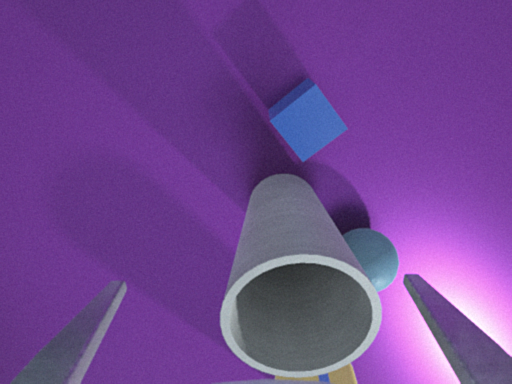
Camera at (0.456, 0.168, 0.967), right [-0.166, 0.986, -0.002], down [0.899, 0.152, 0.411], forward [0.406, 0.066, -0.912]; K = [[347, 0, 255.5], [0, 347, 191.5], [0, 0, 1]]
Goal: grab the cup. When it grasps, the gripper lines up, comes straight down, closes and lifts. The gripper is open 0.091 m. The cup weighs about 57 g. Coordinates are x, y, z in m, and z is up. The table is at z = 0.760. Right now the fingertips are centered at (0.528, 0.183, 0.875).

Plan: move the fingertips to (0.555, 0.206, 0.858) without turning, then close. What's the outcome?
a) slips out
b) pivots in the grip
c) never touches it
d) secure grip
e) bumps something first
d
